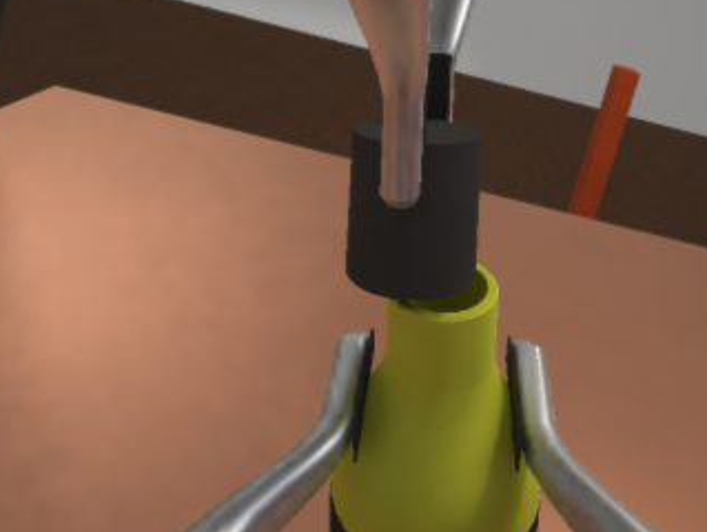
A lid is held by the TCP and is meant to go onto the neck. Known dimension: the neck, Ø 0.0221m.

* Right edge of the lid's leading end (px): (475, 272)
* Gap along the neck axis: 1.9 mm
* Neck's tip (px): (442, 283)
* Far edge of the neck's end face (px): (442, 254)
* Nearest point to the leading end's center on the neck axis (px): (443, 274)
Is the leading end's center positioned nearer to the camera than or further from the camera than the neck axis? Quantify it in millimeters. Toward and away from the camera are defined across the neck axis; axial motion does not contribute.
Further, 1.3 mm
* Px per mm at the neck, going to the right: 5.0
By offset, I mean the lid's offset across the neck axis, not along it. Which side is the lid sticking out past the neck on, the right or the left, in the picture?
left
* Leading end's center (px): (410, 269)
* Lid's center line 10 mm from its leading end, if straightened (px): (412, 222)
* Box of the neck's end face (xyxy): [389, 254, 496, 318]
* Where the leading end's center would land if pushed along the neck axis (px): (410, 278)
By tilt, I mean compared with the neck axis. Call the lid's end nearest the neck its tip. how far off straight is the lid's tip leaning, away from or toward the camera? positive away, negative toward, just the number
-8.1°
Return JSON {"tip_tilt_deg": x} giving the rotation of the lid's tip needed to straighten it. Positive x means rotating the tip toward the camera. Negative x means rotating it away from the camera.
{"tip_tilt_deg": -8.1}
